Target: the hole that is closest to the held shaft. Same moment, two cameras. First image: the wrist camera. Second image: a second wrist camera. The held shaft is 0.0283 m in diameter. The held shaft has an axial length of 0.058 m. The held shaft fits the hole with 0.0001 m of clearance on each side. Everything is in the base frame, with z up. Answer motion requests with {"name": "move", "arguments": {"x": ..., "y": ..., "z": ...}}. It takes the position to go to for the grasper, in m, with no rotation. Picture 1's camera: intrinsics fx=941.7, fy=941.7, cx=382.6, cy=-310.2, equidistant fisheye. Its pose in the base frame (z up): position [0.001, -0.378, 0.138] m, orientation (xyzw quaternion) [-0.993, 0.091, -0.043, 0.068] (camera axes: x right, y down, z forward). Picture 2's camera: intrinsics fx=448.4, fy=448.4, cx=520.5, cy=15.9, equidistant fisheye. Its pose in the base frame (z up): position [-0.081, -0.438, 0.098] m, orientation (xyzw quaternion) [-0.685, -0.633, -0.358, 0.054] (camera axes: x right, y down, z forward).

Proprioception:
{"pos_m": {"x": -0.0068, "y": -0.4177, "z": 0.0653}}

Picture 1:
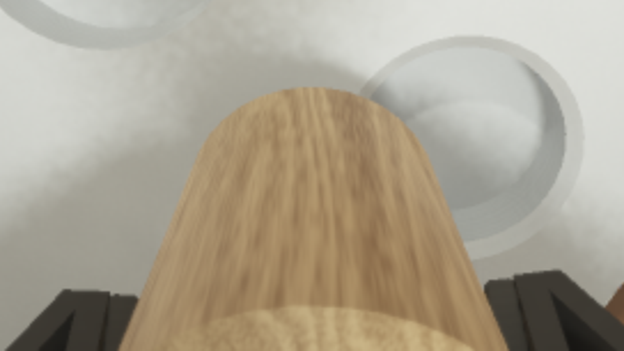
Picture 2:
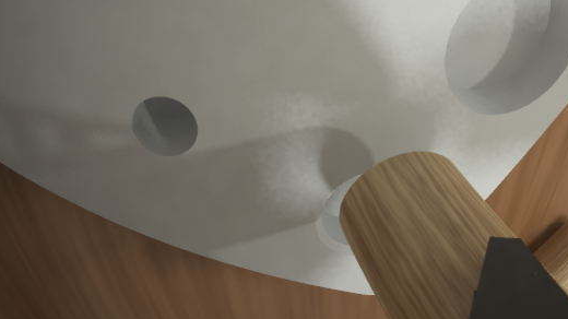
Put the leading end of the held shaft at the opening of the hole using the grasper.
{"name": "move", "arguments": {"x": 0.0124, "y": -0.4211, "z": 0.0519}}

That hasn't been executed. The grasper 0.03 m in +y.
{"name": "move", "arguments": {"x": -0.0068, "y": -0.3877, "z": 0.0653}}
